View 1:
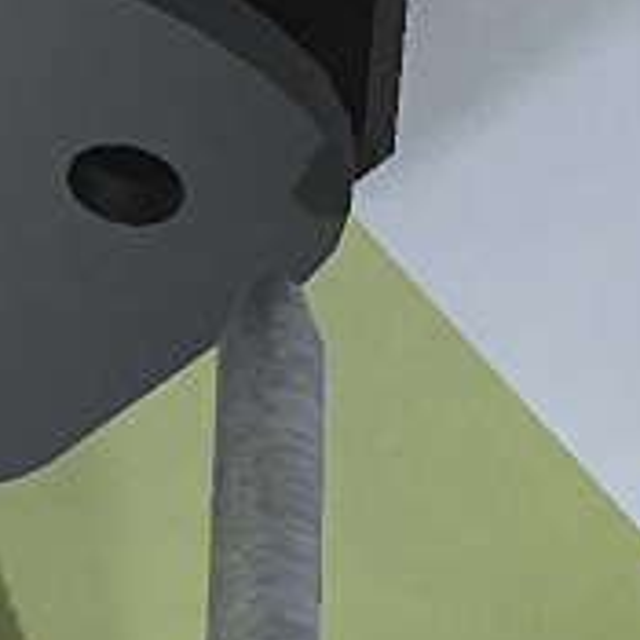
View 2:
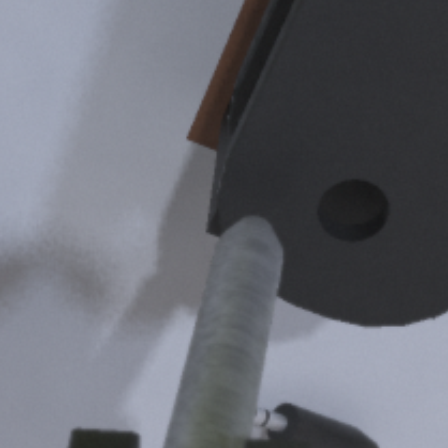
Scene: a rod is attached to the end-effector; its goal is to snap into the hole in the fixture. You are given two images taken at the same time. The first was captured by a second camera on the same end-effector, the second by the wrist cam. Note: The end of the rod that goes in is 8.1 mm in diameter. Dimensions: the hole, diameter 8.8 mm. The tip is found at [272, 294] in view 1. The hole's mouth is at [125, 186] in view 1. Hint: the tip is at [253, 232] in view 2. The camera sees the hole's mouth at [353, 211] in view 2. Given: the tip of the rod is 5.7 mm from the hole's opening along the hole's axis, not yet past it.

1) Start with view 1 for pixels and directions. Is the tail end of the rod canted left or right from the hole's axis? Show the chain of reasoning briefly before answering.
Tip at [272, 294]
20 mm back along its center line: [265, 541]
If it were straight, that would be at [245, 537]
The difference has a component of 20.4 px right
At about 13.95 px/mm, that's 20.4 / 13.95 = 1.5 mm
Its tail end leans asin(1.5 / 20) = 4° that way, so its tip points left
So: right
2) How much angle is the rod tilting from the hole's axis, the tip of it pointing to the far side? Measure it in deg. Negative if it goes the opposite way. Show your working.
If it were straight, the rod would be seen about 55° from end-on
It's seen about 56° from end-on
Its tail end leans 56 - 55 = 1° to the far side, so its tip points to the near side
So: -1
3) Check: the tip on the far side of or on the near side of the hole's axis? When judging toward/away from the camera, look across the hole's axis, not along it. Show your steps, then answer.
View 1: tip at [272, 294], hole at [125, 186]
View 2: tip at [253, 232], hole at [353, 211]
Let g be the gap along the axis, d the offset away from view 1's camera, and s the offset to the right in view 1
s ≈ 11.8 mm
In view 1 it looks 5.2 mm out along the axis: 0.79 g + 0.61 d - 0.04 s = 5.2
In view 2 it looks 1.7 mm out along the axis: 0.52 g - 0.85 d + 0.03 s = 1.7
Solving: g = 5.7 mm, d = 1.9 mm
So: far side
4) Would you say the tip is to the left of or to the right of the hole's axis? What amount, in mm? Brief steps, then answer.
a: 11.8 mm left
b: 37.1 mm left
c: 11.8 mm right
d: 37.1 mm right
Tip at [272, 294], hole at [125, 186]
Gap along the axis ≈ 5.7 mm
Pushed straight in, it lands at [280, 229]
Its miss has a component of 158.8 px right
Scale that way ≈ 13.45 px/mm
Offset = 158.8 / 13.45 = 11.8 mm
So: c
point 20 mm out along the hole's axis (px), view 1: [91, 427]
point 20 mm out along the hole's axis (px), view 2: [356, 308]
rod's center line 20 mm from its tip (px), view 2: [231, 333]
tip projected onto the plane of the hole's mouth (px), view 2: [255, 207]
